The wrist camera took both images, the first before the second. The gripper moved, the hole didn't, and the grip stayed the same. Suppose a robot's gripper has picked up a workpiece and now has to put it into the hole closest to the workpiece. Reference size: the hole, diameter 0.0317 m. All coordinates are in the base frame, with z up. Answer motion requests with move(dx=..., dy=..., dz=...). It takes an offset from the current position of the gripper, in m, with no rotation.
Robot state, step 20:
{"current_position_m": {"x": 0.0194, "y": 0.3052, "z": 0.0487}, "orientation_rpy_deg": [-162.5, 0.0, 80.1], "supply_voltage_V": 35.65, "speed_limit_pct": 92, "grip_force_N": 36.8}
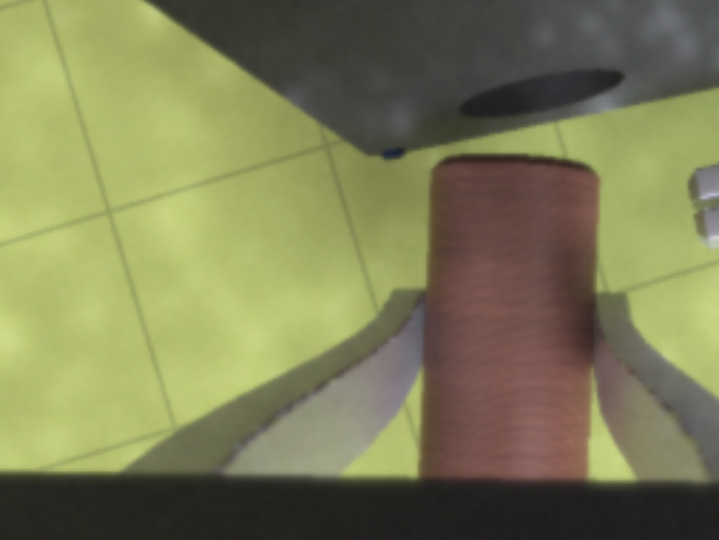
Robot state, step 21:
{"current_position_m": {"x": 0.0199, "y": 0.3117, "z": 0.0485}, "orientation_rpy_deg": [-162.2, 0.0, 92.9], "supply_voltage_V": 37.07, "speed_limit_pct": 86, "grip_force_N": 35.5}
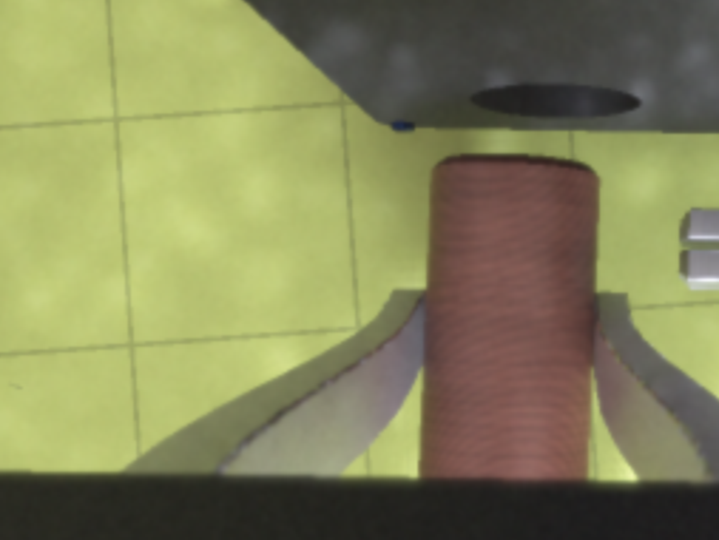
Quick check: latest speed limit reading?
86%
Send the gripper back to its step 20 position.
move(dx=-0.0005, dy=-0.0065, dz=0.0002)
